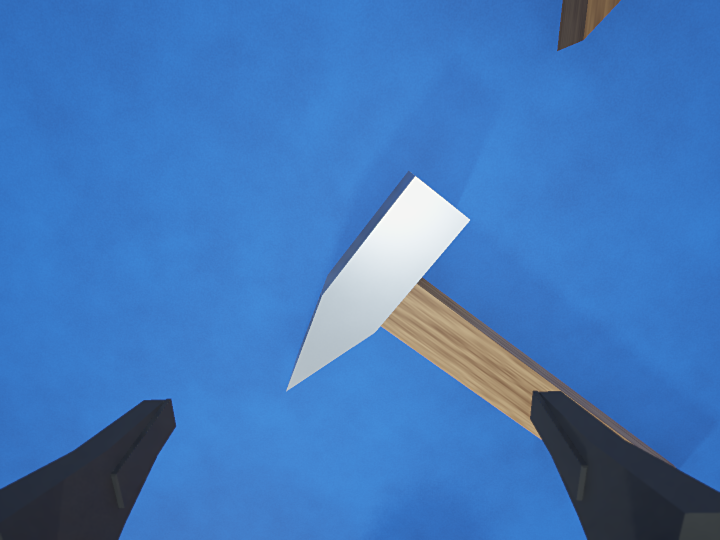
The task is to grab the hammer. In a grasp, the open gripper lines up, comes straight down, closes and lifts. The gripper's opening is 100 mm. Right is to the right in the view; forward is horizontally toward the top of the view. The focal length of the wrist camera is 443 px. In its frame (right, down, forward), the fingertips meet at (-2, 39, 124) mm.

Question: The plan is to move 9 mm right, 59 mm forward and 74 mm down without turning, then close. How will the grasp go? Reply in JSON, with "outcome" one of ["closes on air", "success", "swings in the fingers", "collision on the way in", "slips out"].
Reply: {"outcome": "slips out"}

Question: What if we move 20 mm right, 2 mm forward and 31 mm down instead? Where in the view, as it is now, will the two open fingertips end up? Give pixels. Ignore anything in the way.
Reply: (266, 352) and (557, 345)
